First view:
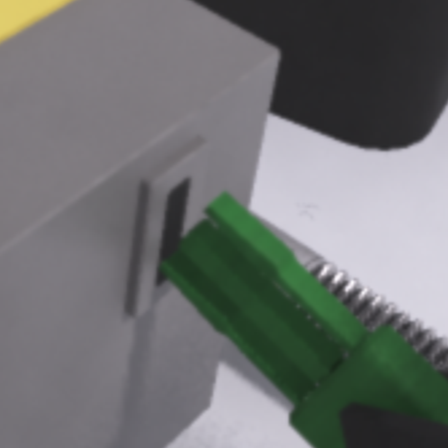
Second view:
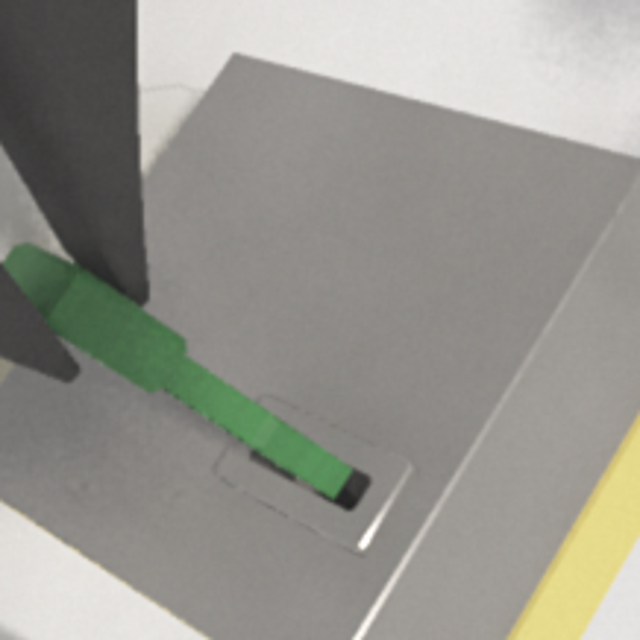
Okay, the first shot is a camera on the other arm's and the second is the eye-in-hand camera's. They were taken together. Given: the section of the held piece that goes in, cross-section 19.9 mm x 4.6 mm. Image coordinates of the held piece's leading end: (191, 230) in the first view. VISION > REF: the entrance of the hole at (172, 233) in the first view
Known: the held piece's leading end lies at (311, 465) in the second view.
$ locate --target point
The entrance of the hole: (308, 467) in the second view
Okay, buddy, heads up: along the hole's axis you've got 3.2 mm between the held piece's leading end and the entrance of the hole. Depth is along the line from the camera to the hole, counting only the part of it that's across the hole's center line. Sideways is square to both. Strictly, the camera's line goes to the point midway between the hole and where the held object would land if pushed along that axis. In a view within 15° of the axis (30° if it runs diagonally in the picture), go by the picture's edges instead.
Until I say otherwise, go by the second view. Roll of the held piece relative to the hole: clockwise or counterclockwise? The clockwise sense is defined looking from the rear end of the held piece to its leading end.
Clockwise
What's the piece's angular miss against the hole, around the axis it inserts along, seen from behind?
4.0 degrees clockwise
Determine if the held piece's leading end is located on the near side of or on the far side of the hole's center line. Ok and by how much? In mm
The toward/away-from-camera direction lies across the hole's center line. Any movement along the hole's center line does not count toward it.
3 mm to the near side
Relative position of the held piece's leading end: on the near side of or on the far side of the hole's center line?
Near side
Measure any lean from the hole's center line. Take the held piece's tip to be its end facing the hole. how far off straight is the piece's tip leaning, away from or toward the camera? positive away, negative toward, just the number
-19.0°
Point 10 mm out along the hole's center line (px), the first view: (225, 269)
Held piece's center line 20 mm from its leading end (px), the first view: (290, 329)
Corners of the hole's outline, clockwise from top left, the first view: (168, 191), (191, 174), (176, 272), (153, 290)
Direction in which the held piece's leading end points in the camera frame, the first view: [-0.69, -0.68, 0.25]
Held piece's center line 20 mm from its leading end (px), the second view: (194, 387)
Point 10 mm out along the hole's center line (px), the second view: (269, 435)
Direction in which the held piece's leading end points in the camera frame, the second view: [0.69, 0.53, 0.49]
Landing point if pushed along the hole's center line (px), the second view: (324, 475)
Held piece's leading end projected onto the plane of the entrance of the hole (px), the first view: (174, 219)
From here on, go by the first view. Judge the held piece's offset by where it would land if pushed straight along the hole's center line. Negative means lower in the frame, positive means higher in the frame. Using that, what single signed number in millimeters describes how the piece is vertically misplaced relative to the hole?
+2 mm
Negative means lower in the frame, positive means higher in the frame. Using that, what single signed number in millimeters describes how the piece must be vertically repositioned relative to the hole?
-2 mm
